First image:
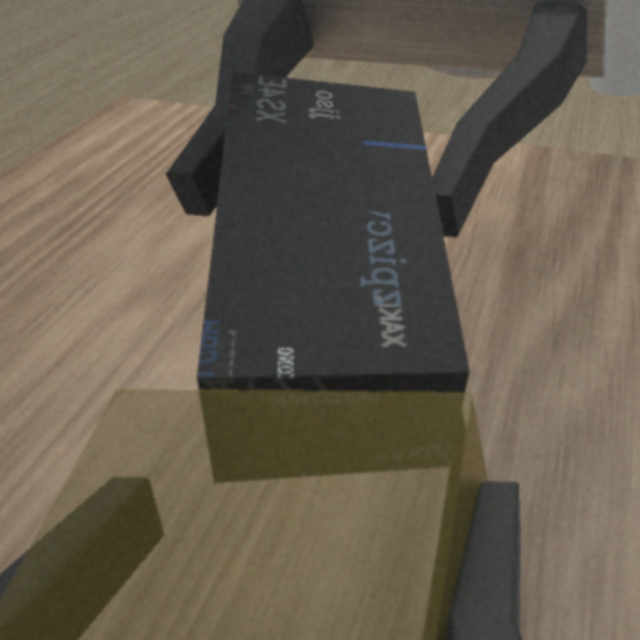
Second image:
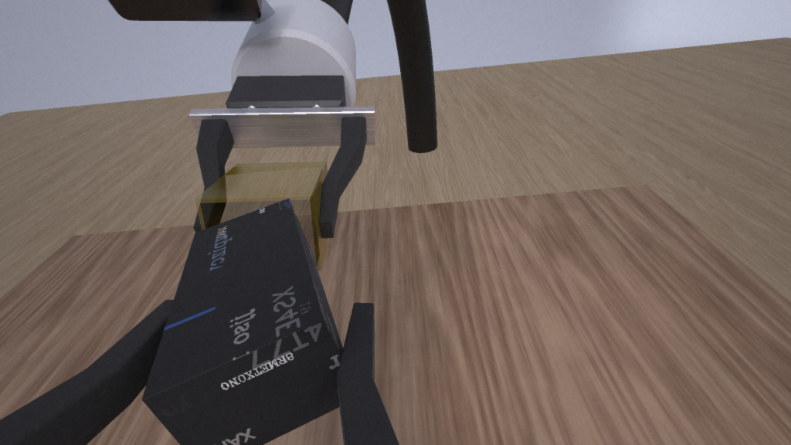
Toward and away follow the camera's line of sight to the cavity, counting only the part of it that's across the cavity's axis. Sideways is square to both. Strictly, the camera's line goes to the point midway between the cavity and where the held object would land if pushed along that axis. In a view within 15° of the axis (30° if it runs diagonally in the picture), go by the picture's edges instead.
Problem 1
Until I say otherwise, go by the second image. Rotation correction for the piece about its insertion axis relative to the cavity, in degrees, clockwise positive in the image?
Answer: +15

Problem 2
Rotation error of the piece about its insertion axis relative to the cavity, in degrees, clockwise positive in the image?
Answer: -15

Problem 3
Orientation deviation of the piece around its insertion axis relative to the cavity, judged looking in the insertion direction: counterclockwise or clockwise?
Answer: counterclockwise

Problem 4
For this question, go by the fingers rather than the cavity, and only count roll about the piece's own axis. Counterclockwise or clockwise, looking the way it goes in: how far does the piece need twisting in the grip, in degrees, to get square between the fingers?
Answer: clockwise, 15 degrees

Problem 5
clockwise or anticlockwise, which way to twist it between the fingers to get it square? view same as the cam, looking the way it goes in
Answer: clockwise

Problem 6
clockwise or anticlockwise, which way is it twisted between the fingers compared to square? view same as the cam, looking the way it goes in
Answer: anticlockwise

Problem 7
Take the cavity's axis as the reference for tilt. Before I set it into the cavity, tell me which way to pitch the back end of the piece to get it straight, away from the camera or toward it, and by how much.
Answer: Away from the camera by 9°

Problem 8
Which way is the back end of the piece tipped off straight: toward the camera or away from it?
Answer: The back end is tipped toward the camera.

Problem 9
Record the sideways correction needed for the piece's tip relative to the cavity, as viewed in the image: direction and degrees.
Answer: Right, 12°

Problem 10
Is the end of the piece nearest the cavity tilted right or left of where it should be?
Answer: left
